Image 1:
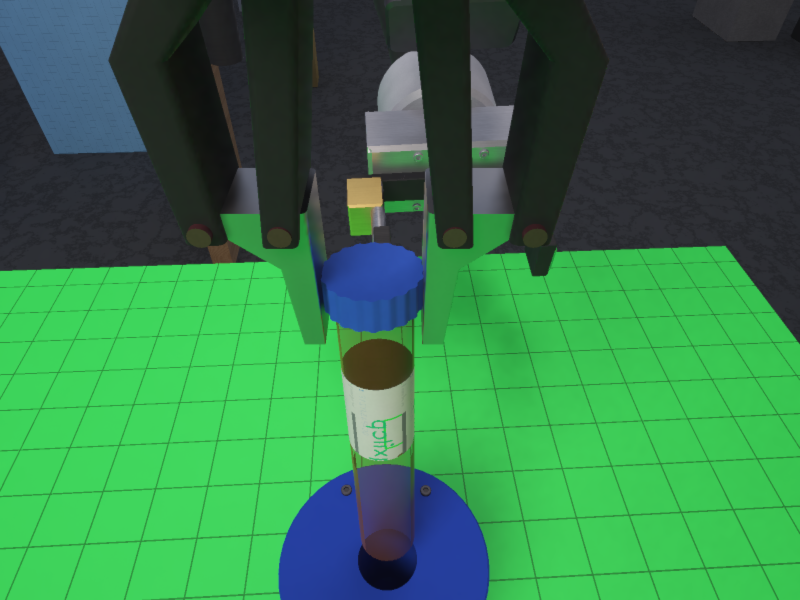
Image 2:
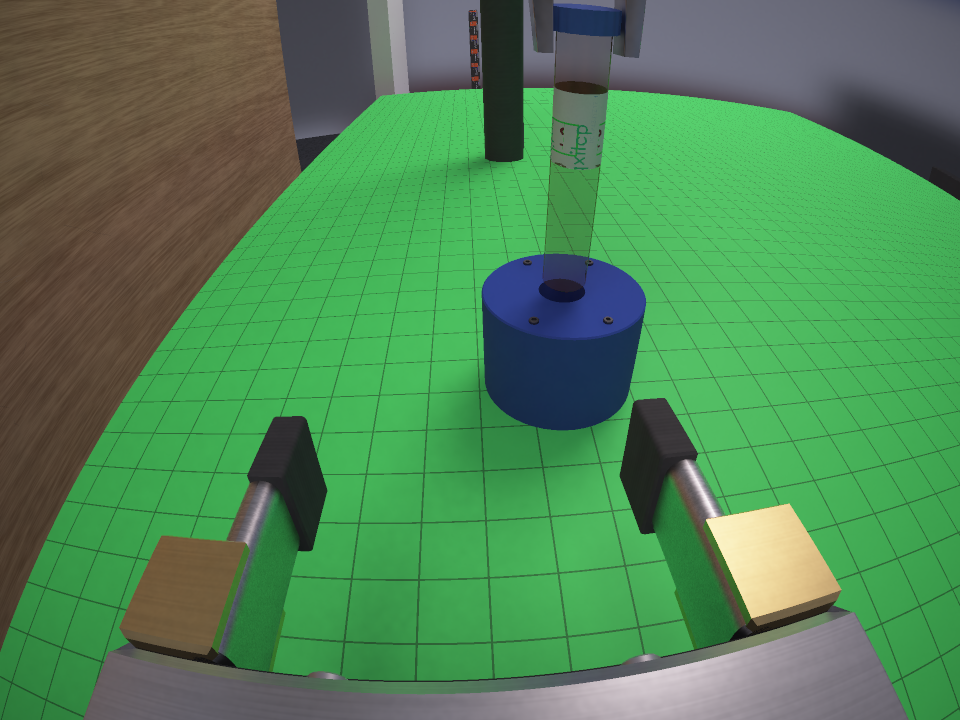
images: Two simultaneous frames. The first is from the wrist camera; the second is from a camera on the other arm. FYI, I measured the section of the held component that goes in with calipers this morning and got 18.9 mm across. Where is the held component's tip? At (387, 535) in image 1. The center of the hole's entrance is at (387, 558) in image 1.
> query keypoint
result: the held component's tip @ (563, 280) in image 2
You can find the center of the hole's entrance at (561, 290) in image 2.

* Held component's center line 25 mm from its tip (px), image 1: (385, 495)
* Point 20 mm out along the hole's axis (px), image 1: (386, 535)
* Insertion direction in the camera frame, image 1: [0.00, 0.71, 0.70]
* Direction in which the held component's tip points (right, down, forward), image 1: [0.02, 0.79, 0.61]
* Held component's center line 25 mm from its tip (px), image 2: (569, 230)
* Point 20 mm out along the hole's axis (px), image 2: (564, 250)
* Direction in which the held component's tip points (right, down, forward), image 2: [0.02, 0.70, 0.72]
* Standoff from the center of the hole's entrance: 8 mm
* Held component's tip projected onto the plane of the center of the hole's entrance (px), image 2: (562, 295)
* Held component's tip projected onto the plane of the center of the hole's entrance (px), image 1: (388, 544)
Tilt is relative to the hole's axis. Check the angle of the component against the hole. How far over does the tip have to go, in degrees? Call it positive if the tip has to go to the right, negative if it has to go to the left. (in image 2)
+2.0°
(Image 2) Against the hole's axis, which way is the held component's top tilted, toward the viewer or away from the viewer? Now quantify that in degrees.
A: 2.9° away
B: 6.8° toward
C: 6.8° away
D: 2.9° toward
B
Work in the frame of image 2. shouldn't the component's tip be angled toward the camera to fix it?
yes
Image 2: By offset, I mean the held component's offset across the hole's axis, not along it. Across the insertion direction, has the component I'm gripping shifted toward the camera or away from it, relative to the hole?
It has shifted toward the camera.
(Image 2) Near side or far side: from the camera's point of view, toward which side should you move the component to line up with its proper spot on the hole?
Far side
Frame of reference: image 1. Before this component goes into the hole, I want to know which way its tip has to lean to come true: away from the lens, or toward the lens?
Away from the lens
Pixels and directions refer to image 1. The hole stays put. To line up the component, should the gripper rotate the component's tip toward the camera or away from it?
Rotate the tip 7.1° away from the camera.
